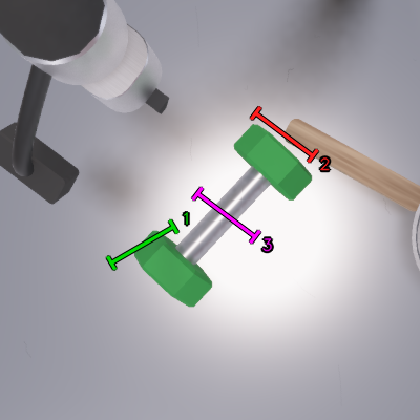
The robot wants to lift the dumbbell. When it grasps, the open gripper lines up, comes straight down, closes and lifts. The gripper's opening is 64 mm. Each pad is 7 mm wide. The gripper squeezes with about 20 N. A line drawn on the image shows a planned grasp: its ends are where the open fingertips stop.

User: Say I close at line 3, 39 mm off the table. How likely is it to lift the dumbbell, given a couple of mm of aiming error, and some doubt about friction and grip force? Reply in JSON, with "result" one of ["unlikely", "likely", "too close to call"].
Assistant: {"result": "unlikely"}
